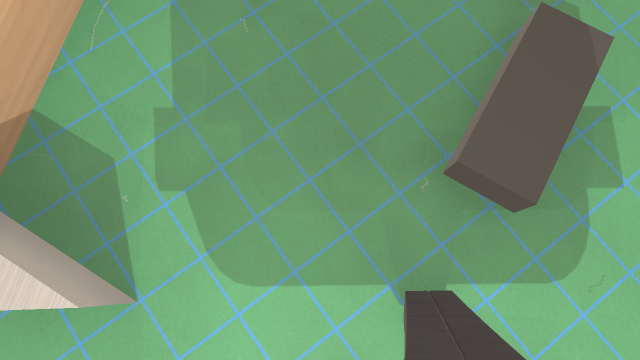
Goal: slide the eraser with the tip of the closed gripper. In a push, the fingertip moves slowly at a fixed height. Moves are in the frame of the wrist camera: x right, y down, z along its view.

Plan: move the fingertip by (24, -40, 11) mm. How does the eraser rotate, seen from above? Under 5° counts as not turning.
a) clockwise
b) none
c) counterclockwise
b

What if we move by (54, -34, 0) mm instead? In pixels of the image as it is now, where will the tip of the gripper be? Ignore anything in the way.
(623, 181)

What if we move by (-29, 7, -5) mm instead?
(322, 333)
